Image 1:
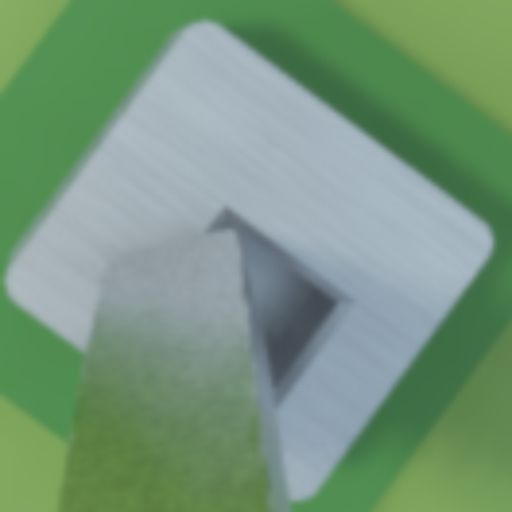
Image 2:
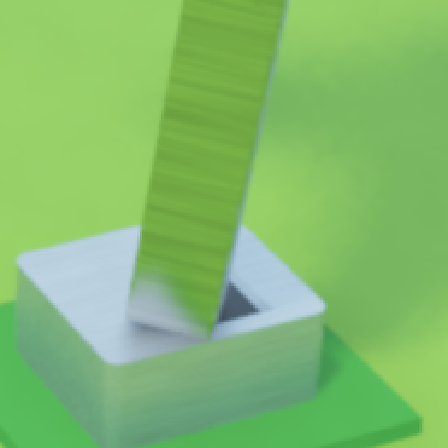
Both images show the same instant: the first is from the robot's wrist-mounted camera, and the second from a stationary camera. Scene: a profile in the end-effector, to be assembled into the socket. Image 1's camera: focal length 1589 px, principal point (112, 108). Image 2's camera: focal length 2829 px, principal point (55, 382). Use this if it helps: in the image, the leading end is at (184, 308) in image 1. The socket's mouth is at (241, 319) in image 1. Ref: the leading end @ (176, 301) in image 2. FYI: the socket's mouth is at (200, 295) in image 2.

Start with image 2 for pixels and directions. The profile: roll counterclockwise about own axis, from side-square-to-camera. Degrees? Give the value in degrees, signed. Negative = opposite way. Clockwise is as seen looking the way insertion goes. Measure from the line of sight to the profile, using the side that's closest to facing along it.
-4
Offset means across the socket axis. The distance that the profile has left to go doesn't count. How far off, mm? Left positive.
5.3 mm
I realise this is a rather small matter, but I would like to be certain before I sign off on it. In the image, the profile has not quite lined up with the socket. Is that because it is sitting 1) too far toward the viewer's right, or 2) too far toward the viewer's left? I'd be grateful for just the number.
2
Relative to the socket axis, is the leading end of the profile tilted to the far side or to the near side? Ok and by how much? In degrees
8° to the far side
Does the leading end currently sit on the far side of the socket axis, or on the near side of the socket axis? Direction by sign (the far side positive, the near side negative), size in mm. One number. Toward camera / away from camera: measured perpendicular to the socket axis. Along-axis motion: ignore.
-7.1
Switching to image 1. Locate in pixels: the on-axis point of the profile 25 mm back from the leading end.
(184, 368)
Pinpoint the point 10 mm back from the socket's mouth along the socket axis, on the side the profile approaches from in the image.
(251, 330)
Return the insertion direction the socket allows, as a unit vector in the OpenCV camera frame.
[-0.05, -0.02, 1.00]
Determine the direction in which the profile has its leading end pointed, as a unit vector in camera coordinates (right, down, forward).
[0.04, -0.18, 0.98]
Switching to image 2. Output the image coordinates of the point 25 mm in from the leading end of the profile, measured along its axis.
(194, 214)
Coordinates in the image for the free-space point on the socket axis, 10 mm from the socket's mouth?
(202, 257)
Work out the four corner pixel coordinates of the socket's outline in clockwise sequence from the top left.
(137, 283), (218, 263), (263, 307), (181, 329)
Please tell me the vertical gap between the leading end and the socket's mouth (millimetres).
2.6
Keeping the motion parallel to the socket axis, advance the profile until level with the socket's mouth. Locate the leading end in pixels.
(175, 311)
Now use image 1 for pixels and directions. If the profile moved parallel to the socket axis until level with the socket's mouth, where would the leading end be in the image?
(182, 306)
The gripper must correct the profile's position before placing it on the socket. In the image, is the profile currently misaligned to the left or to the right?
To the left
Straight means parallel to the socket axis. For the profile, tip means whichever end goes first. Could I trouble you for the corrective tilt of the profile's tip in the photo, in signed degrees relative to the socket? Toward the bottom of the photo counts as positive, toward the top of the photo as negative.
+9°
